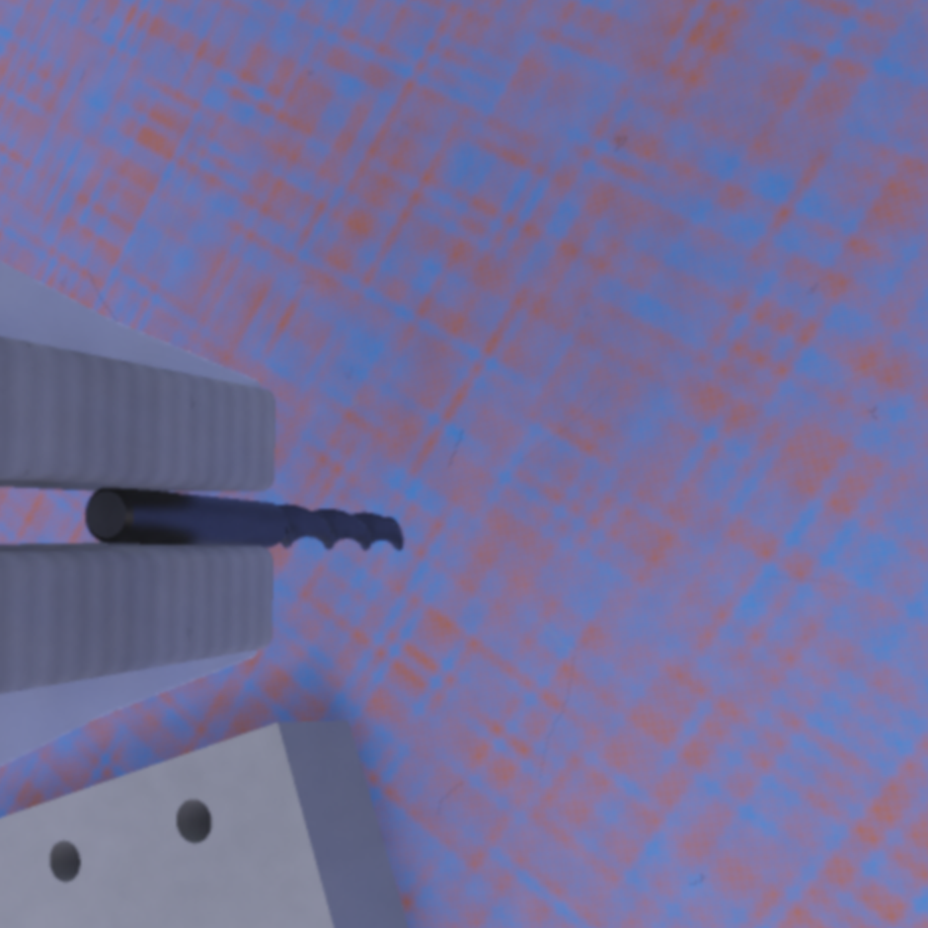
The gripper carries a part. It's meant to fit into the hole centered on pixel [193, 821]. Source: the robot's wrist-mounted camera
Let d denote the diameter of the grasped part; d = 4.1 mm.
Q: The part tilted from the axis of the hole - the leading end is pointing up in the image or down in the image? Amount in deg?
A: 5° up
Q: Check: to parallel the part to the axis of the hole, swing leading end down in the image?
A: yes
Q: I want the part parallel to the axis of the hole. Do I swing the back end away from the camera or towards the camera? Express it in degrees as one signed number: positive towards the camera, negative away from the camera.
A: -6
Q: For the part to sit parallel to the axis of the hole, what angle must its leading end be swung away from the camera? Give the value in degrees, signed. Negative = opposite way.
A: -6
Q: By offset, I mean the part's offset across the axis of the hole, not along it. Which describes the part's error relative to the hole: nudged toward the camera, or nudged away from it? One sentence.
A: It's nudged toward the camera.
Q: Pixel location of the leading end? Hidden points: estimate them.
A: (394,533)
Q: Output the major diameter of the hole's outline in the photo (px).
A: 45
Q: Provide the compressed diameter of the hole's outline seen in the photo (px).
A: 36
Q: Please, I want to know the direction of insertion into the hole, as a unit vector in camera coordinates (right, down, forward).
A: [0.59, 0.11, 0.80]
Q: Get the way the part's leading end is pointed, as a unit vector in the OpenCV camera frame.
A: [0.50, 0.03, 0.87]
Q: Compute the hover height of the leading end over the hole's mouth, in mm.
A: 7.3
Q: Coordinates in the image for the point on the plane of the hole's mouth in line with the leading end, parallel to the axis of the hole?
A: (422,539)
